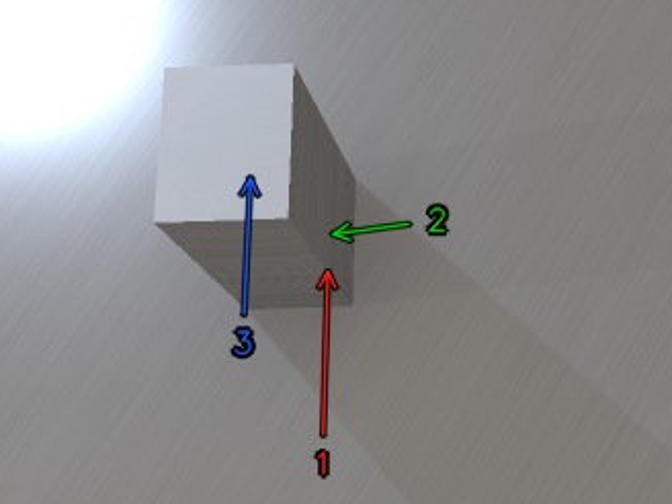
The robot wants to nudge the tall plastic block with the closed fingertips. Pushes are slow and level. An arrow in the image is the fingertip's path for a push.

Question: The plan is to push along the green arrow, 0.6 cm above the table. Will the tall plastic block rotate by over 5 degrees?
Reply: No.
